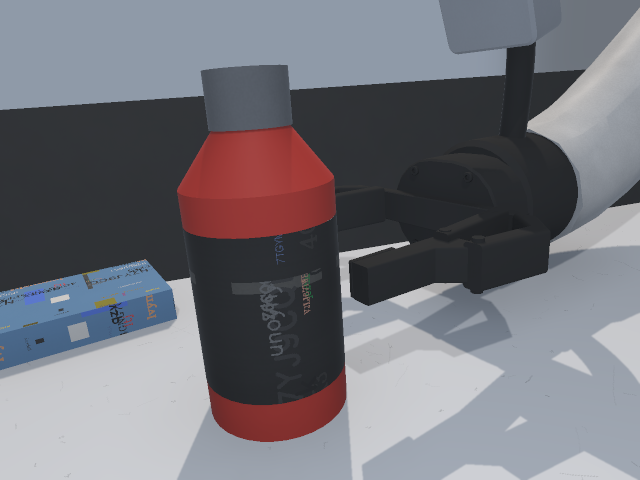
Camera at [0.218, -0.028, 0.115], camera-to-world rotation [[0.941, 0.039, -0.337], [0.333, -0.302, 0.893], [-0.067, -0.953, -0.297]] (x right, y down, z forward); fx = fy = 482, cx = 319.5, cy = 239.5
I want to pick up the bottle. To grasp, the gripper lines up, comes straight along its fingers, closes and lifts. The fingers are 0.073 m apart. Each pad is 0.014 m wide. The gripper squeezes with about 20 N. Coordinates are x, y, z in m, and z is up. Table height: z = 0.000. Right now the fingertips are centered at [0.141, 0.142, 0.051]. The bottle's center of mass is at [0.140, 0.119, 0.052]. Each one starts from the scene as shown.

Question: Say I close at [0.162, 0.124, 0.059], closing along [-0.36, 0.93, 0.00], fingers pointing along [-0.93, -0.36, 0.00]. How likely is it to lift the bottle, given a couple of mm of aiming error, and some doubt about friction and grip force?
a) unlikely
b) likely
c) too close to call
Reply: a

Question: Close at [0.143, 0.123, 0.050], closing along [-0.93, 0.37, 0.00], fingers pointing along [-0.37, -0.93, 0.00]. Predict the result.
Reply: It's held firmly, and lifts cleanly.

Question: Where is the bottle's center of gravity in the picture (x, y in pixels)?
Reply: [266, 274]

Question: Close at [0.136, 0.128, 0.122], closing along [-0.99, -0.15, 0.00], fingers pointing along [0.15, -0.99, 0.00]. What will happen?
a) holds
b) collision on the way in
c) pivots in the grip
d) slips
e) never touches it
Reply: d

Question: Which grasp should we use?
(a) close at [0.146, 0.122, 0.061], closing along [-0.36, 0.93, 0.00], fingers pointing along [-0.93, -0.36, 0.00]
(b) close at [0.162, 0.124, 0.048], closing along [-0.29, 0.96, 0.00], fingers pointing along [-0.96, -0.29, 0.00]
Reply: (a)
